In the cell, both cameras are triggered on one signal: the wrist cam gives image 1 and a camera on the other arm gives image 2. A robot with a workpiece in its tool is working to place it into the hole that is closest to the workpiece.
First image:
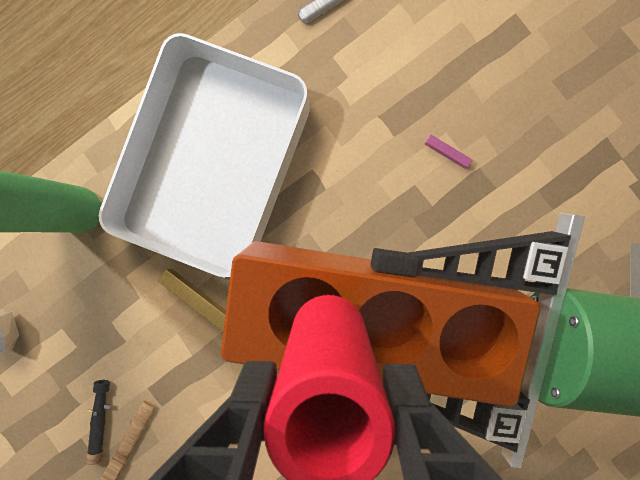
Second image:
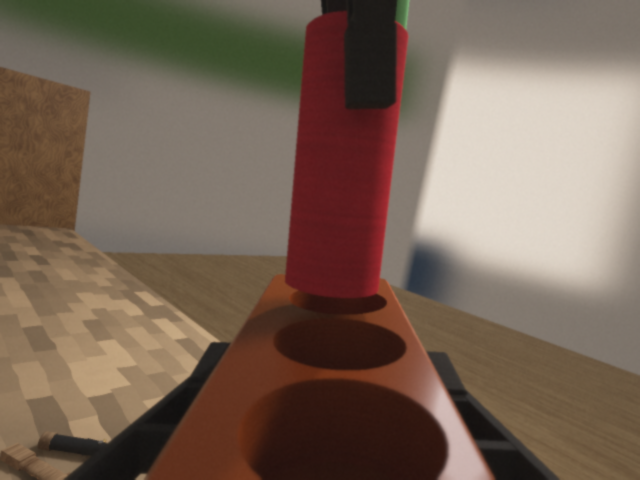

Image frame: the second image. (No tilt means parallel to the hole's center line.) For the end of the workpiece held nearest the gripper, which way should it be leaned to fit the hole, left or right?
left
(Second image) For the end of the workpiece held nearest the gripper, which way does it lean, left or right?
right
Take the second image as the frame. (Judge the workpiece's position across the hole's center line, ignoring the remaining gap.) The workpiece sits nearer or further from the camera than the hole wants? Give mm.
Nearer, 10 mm.
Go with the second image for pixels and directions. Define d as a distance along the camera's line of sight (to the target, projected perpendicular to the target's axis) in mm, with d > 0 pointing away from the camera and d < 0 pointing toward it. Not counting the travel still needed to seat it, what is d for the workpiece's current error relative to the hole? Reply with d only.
-10
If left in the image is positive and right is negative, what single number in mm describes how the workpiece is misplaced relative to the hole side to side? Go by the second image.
+2 mm
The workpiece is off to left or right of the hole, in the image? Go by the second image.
Left
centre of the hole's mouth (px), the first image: (307, 315)
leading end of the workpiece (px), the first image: (328, 330)
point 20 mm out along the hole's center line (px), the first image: (304, 332)
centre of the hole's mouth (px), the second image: (337, 298)
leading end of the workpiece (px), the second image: (331, 283)
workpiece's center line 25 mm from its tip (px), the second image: (339, 206)
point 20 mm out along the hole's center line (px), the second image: (340, 241)
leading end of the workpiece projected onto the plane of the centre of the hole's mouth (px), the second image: (330, 307)
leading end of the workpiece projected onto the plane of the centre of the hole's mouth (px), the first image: (328, 324)
